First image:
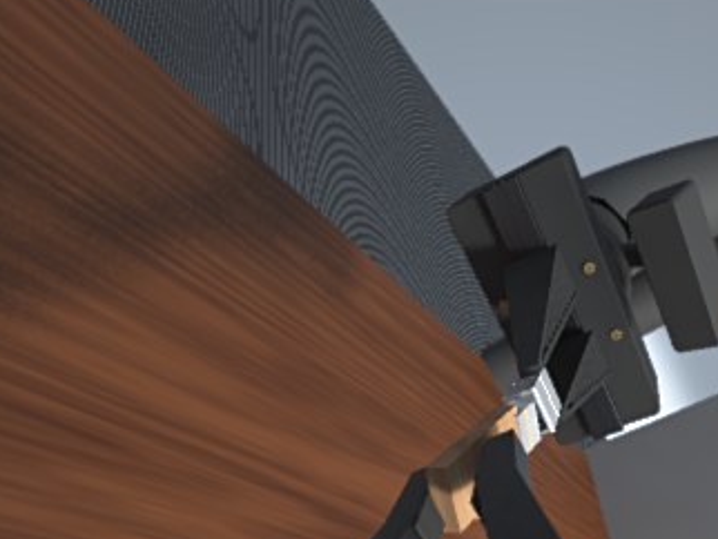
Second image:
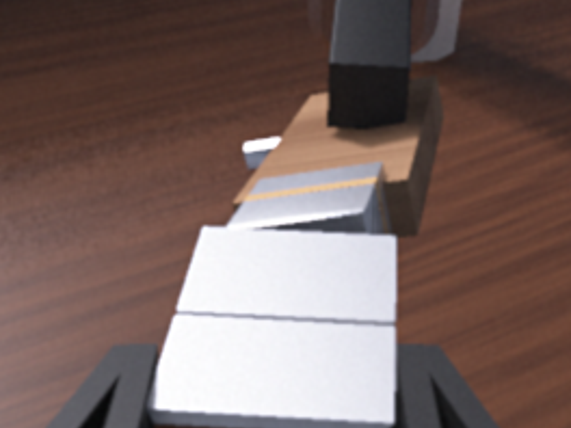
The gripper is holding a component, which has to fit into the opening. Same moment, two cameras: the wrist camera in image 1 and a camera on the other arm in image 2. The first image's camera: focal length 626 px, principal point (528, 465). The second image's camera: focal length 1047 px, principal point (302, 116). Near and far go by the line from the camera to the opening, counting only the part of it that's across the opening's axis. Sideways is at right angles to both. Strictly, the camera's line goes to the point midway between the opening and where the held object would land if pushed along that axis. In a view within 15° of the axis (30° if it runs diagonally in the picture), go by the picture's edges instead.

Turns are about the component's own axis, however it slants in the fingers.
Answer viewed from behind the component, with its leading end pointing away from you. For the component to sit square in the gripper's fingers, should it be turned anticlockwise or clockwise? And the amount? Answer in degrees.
Anticlockwise, 17°

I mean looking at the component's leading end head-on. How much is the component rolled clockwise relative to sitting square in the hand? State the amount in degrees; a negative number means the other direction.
-17

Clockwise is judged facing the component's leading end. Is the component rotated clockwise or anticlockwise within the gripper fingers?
Anticlockwise

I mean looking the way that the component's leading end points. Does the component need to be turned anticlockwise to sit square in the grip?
Yes
